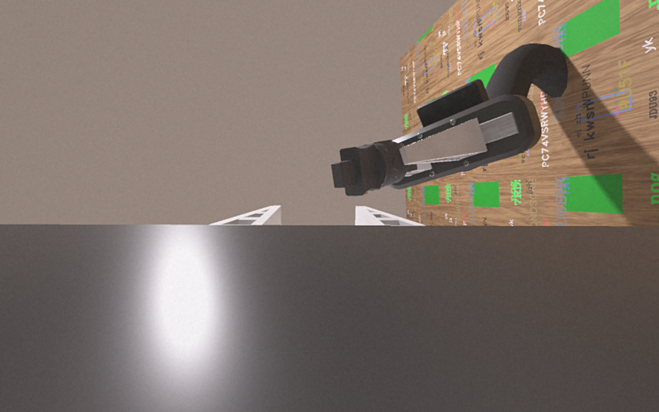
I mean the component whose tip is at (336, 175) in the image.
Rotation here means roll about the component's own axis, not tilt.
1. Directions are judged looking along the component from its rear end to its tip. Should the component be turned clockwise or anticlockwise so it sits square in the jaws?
clockwise
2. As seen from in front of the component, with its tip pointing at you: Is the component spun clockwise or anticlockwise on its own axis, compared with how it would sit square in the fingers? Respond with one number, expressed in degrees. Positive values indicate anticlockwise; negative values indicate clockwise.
-13
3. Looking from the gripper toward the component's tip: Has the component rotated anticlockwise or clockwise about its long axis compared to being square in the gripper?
anticlockwise
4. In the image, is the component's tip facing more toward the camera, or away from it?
toward
